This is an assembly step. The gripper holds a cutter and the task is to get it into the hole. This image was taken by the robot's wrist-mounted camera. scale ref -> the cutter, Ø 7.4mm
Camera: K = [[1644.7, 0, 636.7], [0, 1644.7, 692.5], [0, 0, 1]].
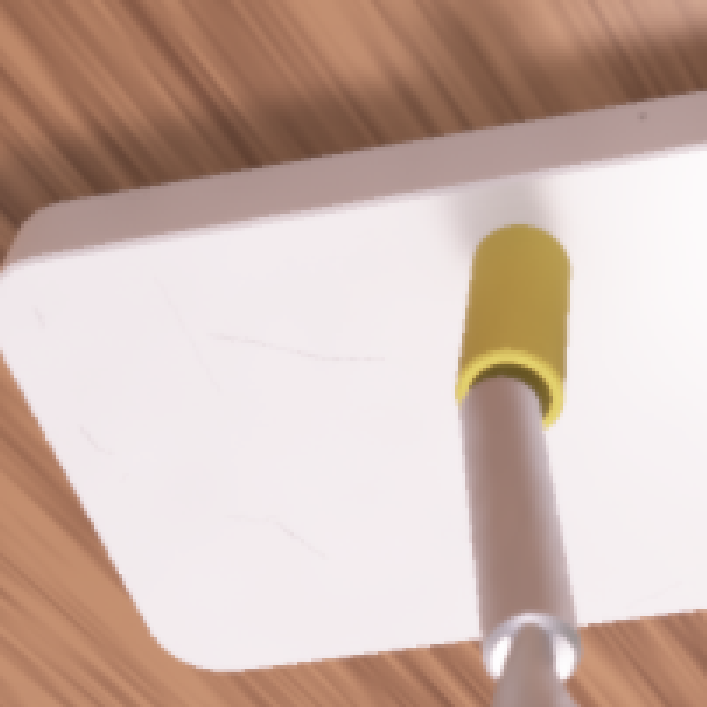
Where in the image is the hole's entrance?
(510, 397)
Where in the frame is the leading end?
(499, 409)
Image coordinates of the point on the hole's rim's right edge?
(552, 402)
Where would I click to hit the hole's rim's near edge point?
(513, 362)
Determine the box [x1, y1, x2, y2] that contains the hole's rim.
[468, 362, 552, 432]
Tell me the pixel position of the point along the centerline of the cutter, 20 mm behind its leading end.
(516, 534)
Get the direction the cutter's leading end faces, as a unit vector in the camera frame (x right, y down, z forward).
[-0.13, -0.64, 0.76]
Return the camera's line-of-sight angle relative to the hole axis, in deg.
35
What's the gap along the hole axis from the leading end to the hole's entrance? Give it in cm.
1.5 cm
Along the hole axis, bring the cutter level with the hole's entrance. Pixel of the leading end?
(508, 318)
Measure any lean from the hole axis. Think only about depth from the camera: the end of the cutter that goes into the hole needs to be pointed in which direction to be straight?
Toward the camera
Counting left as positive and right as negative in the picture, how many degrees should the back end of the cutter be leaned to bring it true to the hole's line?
7°
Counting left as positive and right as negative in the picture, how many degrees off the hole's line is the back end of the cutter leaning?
-7°
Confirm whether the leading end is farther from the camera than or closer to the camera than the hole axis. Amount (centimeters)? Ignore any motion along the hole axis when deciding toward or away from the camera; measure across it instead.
0.9 cm closer
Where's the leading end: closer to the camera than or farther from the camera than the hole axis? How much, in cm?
0.9 cm closer
